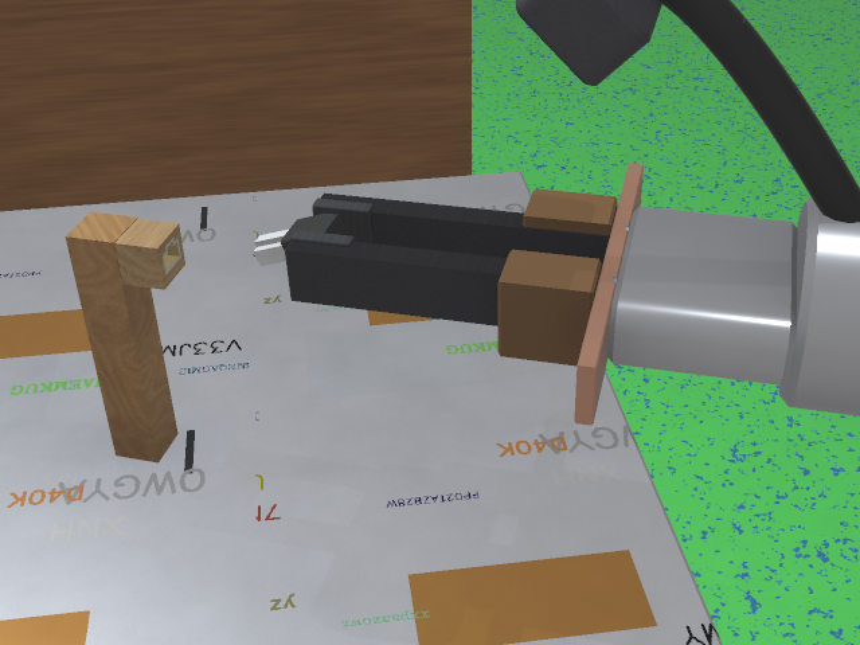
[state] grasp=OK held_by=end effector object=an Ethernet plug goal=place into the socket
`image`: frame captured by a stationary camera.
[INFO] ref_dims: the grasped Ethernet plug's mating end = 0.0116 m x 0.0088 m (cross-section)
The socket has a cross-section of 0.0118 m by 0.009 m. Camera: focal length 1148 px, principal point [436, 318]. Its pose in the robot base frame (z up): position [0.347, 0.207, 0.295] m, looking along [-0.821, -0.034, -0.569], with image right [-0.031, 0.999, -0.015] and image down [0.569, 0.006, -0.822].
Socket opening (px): [171, 256]
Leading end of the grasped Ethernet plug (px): [263, 251]
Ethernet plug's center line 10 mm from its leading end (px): [284, 246]
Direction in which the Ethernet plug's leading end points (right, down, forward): [-0.88, 0.14, 0.46]
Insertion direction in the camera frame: [-0.97, -0.13, 0.21]
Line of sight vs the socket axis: 64.4 degrees
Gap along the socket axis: 41.8 mm
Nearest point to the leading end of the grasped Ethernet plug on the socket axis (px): [270, 269]
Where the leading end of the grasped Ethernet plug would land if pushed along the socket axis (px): [162, 238]
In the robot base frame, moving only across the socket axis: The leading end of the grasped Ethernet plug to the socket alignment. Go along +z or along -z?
-z
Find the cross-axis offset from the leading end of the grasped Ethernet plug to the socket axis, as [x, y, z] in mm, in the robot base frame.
[-4.7, 1.1, -11.3]
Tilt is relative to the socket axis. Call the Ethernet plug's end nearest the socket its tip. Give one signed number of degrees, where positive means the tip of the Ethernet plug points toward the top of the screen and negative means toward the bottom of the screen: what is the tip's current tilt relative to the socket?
-15.4
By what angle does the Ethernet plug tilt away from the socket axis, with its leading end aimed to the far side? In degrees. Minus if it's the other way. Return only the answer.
15.4
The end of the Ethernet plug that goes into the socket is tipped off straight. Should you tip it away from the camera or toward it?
toward
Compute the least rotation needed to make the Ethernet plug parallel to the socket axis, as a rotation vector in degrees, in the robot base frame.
[-21, 5, 4]
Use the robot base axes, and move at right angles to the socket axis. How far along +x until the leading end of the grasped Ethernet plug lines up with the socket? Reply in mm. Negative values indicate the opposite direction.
-4.7
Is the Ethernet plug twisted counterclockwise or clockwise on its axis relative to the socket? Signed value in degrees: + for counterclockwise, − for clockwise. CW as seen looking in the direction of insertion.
0.9
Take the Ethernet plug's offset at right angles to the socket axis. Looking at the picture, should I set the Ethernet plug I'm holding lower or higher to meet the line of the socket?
lower
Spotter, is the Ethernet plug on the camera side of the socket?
Yes
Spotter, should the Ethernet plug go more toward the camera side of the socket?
No
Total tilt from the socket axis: 21.7 degrees
